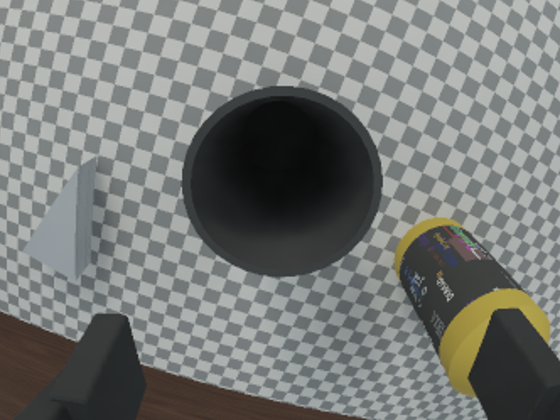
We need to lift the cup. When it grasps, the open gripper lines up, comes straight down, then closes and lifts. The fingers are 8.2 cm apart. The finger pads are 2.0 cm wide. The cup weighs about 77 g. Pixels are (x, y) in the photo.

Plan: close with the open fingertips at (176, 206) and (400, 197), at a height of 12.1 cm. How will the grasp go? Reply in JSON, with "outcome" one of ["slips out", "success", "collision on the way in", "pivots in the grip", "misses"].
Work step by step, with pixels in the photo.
Way in: clear.
Between the pads: nothing. They close 0.6 cm short of it.
Answer: {"outcome": "misses"}
